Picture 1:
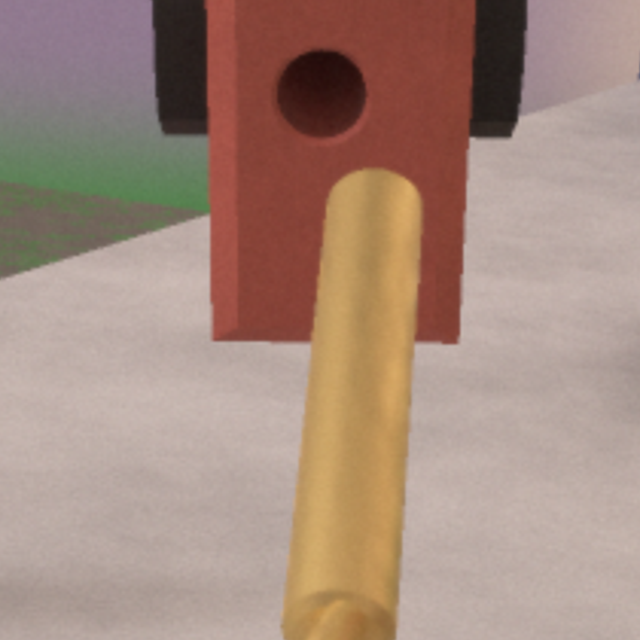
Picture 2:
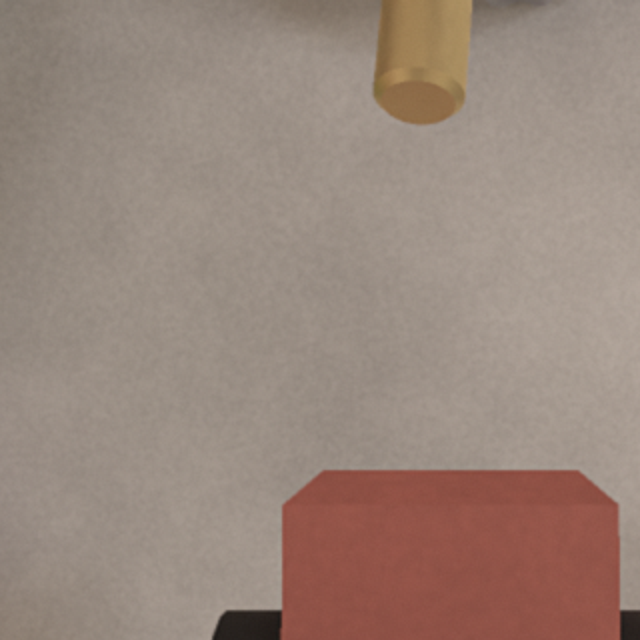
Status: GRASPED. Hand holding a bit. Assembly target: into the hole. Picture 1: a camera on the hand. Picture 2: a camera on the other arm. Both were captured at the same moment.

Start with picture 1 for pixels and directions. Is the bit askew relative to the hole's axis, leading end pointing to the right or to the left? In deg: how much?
4° right
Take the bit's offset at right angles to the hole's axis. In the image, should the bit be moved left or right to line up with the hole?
Left
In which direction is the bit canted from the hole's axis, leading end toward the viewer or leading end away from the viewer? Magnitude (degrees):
17° toward
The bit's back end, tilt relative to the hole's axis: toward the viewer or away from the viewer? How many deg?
17° away
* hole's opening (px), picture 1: (321, 96)
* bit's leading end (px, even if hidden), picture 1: (375, 203)
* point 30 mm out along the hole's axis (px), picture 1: (321, 247)
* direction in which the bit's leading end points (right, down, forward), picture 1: [0.08, -0.75, 0.66]
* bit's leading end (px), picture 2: (418, 103)
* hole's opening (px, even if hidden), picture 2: (470, 477)
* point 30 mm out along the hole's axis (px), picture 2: (470, 19)
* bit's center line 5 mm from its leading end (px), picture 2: (423, 39)
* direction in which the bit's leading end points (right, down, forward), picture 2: [-0.06, 0.94, -0.35]
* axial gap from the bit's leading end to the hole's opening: 24.2 mm
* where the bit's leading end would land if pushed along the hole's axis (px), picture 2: (417, 476)
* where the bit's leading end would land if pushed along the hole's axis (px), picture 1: (368, 86)
